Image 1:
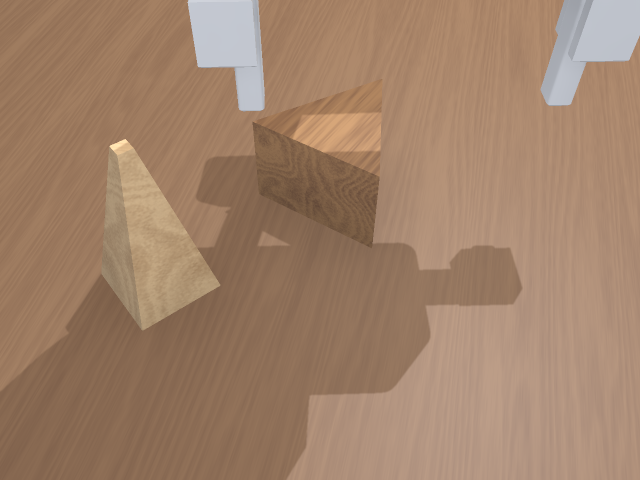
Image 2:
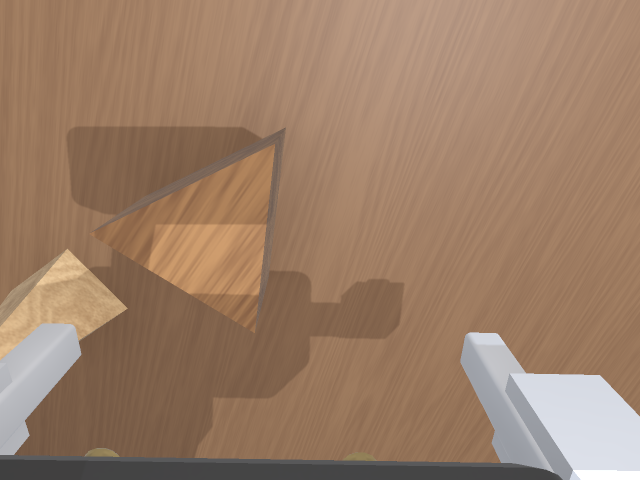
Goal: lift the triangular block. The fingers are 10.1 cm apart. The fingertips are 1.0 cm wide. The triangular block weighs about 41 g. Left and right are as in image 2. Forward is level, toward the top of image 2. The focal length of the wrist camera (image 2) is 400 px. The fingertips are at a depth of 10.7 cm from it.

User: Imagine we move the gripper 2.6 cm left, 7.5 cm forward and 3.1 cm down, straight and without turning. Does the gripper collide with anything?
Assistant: No
